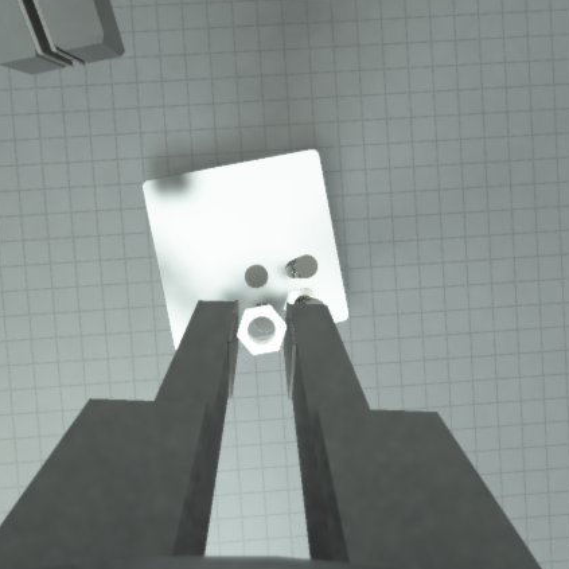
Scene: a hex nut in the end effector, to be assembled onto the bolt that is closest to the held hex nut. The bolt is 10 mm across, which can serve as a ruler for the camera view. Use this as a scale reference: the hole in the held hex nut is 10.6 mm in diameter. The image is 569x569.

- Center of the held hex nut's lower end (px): (261, 327)
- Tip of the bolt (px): (265, 320)
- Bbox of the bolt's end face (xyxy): [253, 308, 276, 331]
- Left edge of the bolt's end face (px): (253, 320)
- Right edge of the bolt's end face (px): (276, 320)
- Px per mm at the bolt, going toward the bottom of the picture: 2.4
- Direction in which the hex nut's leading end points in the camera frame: [0.02, -0.03, 1.00]
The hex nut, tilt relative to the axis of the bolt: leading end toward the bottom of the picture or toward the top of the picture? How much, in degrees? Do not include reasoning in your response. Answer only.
0°
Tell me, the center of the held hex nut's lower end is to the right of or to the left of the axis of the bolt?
Left
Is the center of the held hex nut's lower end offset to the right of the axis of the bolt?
No
